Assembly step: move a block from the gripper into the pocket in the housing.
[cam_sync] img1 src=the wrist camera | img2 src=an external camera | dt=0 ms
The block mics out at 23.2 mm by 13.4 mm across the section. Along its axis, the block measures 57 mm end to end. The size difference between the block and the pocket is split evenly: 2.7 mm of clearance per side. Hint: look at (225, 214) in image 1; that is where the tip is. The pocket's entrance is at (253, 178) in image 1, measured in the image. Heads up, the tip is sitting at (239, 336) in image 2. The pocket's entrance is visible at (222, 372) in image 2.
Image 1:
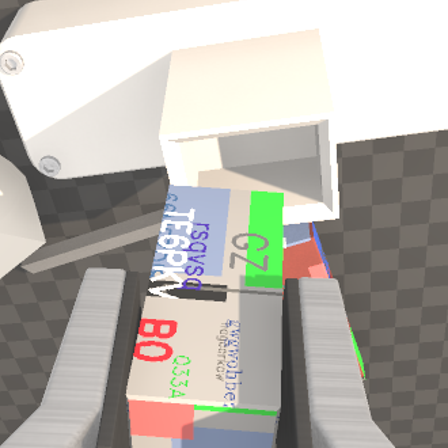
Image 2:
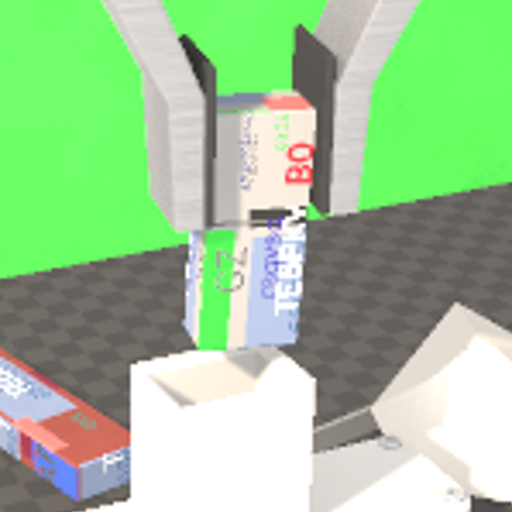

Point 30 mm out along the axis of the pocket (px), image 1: (255, 269)
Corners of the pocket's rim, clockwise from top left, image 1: (177, 147), (318, 129), (323, 207), (194, 223)
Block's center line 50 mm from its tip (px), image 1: (205, 395)
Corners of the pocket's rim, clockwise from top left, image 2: (149, 367), (256, 343), (295, 377), (185, 402)
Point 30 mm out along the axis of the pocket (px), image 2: (224, 254)
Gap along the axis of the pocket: 6.2 mm
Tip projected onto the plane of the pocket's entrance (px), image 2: (238, 359)
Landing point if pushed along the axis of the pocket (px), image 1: (225, 198)
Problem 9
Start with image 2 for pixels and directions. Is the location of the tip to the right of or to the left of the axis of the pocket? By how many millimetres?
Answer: Right, 3.9 mm
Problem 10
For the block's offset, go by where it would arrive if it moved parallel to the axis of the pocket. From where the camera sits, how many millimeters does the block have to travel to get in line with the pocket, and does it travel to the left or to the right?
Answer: 3.9 mm, to the left
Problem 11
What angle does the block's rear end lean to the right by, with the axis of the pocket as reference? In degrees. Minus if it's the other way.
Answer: +2
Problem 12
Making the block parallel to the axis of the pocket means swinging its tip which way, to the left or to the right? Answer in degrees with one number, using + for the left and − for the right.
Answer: -2
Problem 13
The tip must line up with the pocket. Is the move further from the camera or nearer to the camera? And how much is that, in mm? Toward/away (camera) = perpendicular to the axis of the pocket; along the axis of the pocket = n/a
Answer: Nearer, 6.5 mm
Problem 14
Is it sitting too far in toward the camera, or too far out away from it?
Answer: Too far out away from it
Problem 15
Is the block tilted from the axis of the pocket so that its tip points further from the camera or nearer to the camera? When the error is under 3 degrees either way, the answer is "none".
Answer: none
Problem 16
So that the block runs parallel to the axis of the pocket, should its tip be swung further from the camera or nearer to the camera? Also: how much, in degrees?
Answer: Further, 1 degree
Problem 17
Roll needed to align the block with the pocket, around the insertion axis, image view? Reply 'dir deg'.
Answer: ccw 11
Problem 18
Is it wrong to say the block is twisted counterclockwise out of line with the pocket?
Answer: Yes
